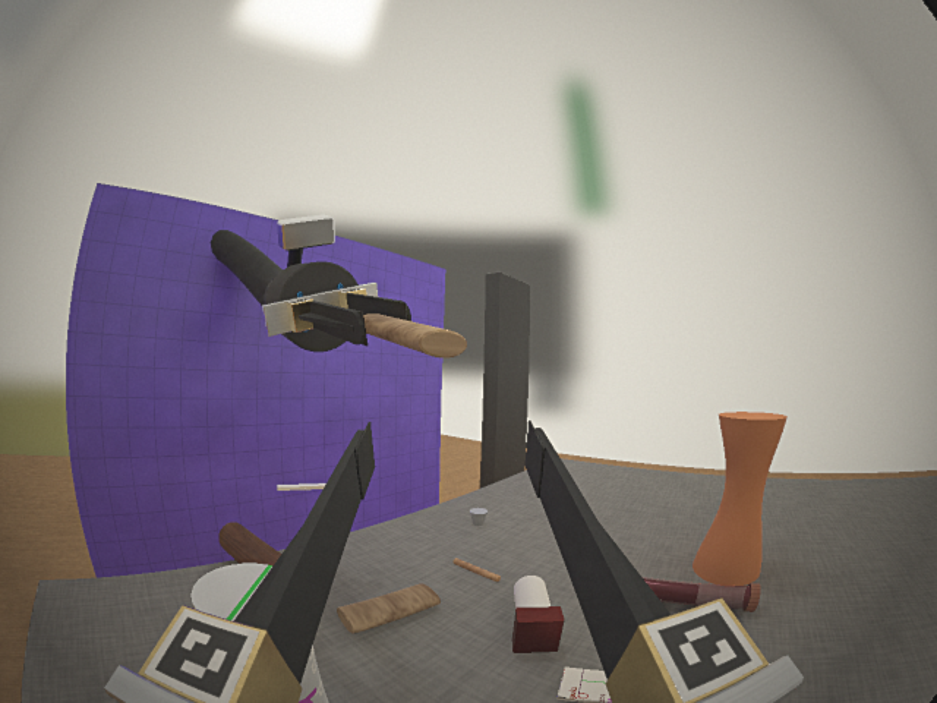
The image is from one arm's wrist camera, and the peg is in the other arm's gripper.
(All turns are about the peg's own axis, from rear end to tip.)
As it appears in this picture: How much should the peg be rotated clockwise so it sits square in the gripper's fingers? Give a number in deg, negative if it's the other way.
-18
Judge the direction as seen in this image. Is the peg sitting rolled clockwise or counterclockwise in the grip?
Clockwise
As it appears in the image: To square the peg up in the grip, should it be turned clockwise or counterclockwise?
Counterclockwise
